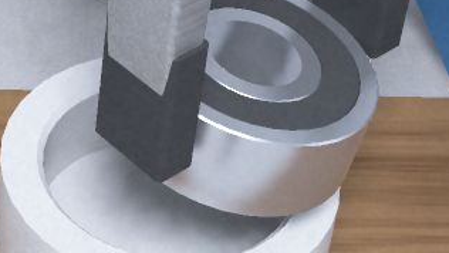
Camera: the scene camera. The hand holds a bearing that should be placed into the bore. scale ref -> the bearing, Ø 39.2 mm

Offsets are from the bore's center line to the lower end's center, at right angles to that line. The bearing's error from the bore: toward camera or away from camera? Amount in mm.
Away from camera, 3.3 mm.
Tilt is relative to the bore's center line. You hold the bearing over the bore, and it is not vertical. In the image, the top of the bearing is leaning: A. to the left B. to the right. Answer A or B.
B
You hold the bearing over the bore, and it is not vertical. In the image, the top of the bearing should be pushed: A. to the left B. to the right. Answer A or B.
A
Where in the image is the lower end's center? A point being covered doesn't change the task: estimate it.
(226, 122)
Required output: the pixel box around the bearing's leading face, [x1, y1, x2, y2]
[104, 40, 347, 216]
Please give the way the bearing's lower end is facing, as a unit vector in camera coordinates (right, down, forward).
[-0.23, 0.82, 0.52]
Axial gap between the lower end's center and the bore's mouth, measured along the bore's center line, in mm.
7.0 mm
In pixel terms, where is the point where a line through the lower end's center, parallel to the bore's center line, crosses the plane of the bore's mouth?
(221, 156)
